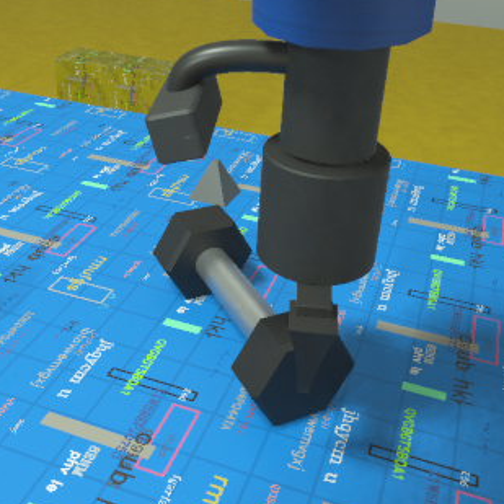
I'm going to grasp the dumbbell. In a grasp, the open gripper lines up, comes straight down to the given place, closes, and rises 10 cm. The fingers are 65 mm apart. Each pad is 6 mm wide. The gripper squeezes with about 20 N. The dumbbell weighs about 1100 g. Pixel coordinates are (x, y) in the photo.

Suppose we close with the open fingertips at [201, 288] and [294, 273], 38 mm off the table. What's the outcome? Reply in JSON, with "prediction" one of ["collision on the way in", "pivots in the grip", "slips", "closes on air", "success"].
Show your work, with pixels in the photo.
Way in: clear.
The fingers overlap it by 4 mm from their tips.
They meet a corner or a slope.
That's too steep for friction to hold.
Answer: {"prediction": "slips"}
